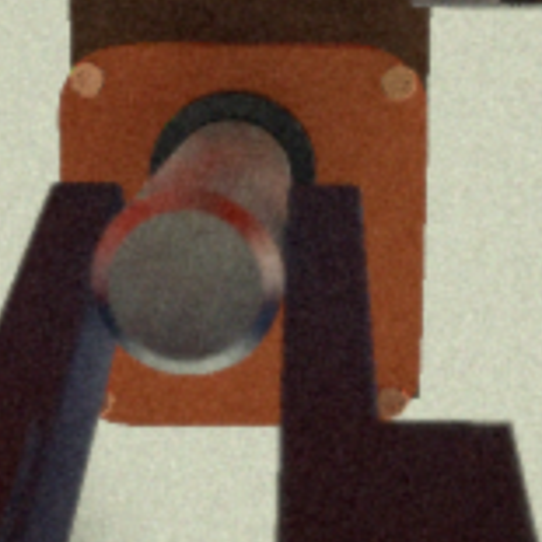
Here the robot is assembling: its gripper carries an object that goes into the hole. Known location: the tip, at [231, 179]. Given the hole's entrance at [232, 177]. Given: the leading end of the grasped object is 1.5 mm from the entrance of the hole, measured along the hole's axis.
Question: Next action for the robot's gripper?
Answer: It's lined up and straight, so guide it straight in.
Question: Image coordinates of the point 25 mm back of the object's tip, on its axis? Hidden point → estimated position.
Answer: [221, 203]
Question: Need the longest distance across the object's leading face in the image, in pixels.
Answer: 96
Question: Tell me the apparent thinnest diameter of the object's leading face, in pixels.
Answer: 94
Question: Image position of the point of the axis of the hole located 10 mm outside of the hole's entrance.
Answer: [228, 185]
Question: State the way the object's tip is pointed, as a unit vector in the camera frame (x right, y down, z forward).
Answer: [0.00, -0.20, 0.98]
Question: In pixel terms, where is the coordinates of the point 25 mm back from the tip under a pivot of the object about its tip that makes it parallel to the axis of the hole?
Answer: [221, 203]
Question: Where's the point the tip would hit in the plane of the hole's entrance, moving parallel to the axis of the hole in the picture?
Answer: [232, 178]
